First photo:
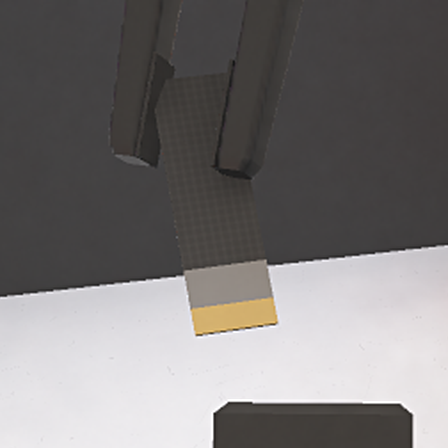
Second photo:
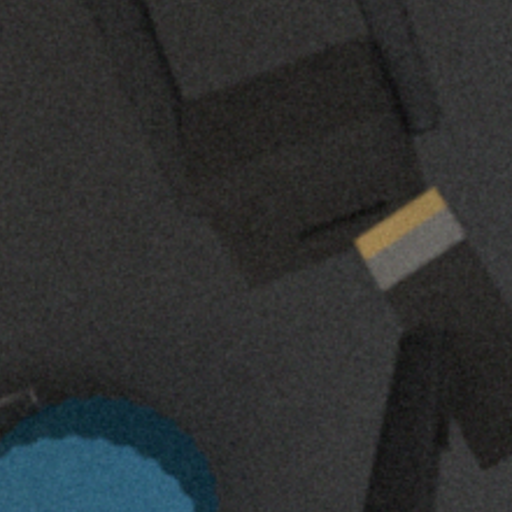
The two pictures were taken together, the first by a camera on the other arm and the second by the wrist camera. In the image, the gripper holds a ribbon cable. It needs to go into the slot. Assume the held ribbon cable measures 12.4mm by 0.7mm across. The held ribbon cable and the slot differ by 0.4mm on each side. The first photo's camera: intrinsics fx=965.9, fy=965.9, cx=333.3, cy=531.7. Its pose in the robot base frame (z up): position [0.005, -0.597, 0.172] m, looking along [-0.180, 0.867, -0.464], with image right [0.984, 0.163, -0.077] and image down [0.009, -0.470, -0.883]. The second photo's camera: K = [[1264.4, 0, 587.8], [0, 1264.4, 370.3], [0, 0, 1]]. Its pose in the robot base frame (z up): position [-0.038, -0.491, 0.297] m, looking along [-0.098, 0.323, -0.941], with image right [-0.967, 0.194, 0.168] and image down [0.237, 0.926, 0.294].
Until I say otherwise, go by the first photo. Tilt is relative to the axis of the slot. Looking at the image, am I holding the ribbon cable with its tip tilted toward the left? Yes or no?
No
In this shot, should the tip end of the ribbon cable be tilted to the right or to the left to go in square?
It should be tilted to the left.
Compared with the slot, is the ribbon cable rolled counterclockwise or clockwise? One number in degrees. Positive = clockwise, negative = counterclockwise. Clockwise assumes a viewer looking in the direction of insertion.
-8
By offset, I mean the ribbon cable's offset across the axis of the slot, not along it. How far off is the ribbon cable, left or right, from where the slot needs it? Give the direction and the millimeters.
9 mm left
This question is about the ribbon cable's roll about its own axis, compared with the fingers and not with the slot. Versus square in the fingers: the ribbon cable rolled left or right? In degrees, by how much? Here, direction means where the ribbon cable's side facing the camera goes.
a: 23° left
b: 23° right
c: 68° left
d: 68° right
b
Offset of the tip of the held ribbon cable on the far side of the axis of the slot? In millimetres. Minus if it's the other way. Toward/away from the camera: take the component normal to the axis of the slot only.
-6
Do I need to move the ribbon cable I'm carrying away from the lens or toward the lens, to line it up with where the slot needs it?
I need to move it away from the lens.
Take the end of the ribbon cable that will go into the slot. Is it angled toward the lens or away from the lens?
Toward the lens
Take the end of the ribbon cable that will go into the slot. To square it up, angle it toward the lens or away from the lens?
Away from the lens
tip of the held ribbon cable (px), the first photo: (237, 329)
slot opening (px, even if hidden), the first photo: (298, 412)
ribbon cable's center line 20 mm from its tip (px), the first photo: (213, 204)
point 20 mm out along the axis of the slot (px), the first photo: (300, 283)
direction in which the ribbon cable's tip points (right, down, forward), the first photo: [0.19, 0.97, -0.13]
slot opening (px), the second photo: (342, 221)
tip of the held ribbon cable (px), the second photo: (395, 215)
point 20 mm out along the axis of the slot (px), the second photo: (359, 317)
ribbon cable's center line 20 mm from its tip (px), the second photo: (456, 317)
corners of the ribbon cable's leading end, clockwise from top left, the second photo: (354, 240), (434, 187), (436, 190), (357, 244)
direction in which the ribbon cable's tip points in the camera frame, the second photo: [-0.45, -0.69, 0.57]
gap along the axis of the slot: 11 mm
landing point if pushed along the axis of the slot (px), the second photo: (384, 164)
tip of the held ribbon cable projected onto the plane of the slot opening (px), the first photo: (236, 406)
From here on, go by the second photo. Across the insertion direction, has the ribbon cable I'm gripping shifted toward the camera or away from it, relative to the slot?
It has shifted toward the camera.
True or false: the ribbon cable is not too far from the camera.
True
